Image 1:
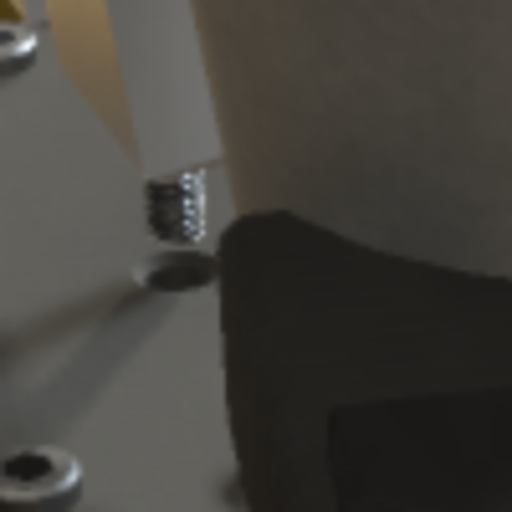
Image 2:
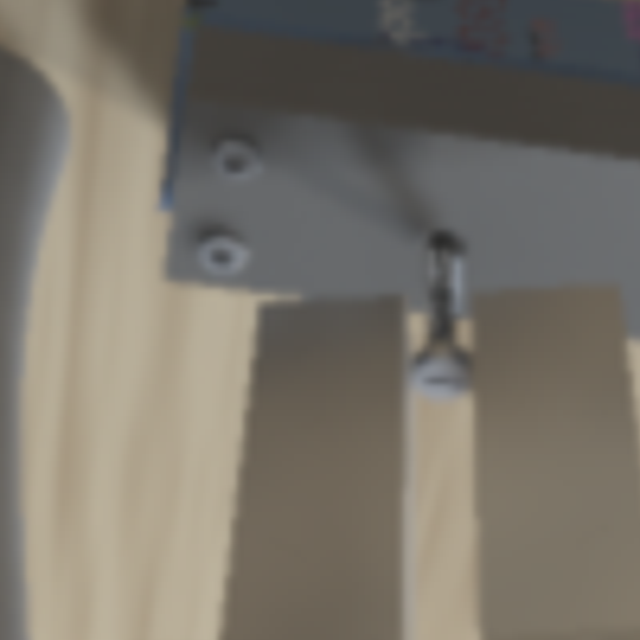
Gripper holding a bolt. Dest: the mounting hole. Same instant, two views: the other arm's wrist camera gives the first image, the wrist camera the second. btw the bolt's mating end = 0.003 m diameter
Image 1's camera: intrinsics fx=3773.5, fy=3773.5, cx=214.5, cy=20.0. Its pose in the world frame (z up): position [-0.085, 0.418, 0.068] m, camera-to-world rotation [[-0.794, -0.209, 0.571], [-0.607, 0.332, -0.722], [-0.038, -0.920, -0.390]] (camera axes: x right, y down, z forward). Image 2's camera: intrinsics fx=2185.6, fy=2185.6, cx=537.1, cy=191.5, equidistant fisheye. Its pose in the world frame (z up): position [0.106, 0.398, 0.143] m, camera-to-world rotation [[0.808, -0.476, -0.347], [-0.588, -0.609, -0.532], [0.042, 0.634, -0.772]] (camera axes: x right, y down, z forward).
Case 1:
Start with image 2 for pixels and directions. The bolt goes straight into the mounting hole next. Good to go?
Yes. It's lined up and straight, so guide it straight in.
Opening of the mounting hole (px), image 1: (177,270)
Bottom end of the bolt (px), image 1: (176,233)
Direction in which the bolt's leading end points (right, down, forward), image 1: [0.04, 0.92, 0.39]
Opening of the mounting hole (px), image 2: (442,247)
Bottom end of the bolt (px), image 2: (441,262)
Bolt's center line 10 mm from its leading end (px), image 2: (442,332)
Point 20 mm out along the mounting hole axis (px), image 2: (444,392)
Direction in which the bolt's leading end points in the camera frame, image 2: [-0.04, -0.63, 0.77]
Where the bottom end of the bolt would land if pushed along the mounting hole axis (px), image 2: (441,248)
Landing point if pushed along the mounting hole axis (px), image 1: (177,271)
